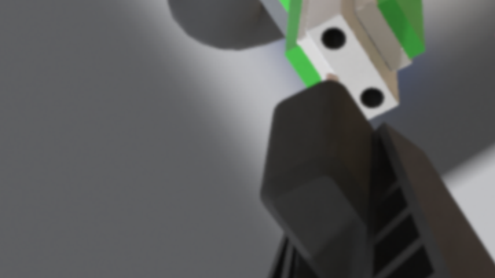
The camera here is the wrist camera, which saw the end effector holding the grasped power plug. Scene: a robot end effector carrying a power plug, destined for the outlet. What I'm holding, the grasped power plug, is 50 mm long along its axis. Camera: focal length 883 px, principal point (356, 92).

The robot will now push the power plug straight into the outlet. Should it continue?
Yes. It's lined up and straight, so push it straight in.
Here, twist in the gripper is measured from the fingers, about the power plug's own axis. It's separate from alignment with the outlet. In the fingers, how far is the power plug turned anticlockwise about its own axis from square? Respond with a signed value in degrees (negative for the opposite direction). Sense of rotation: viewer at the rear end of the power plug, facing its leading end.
-20
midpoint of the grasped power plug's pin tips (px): (351, 113)
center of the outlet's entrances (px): (353, 68)
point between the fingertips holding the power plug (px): (356, 182)
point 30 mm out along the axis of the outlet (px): (352, 134)
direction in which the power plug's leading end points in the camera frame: [0.00, -0.49, 0.87]
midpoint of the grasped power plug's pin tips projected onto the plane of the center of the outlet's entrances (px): (352, 68)
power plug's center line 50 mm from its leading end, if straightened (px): (349, 259)
